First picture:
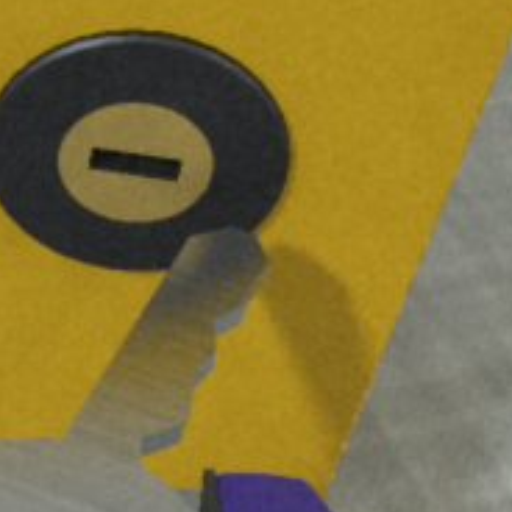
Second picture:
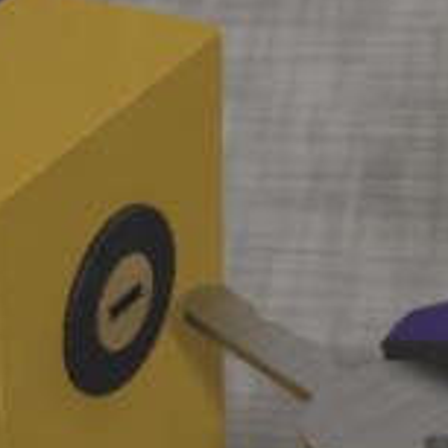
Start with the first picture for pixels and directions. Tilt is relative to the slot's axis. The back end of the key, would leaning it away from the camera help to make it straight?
Yes
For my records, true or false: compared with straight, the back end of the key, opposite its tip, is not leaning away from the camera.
True
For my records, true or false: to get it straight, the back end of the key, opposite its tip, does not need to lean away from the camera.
False
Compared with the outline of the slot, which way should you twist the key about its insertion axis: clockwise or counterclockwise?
Twist it clockwise.
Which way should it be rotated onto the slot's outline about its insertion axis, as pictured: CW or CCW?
CW
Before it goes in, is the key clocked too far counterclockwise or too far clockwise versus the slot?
counterclockwise
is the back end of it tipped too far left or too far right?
left
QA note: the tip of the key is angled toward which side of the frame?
Right
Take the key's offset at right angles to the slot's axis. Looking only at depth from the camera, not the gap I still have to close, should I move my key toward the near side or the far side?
Toward the near side.
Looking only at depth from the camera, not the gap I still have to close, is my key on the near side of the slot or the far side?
It's on the far side.
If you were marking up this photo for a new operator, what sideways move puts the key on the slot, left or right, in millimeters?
Left, 9.9 mm
